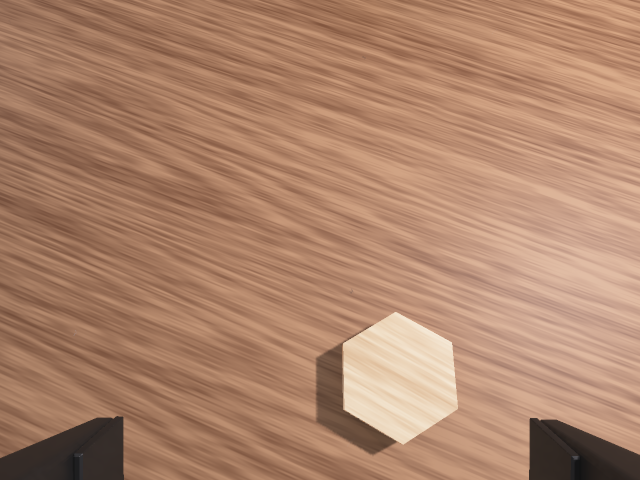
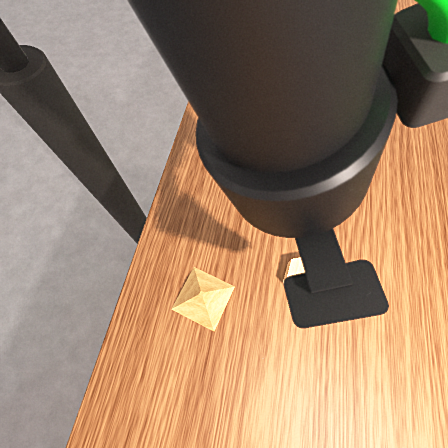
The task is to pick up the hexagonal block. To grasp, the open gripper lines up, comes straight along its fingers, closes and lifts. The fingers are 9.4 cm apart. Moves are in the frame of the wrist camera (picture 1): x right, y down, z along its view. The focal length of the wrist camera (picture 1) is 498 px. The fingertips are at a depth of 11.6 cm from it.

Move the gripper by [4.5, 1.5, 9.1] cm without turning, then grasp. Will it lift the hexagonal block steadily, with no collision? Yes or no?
Yes

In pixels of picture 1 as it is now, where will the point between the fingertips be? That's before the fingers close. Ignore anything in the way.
[431, 395]
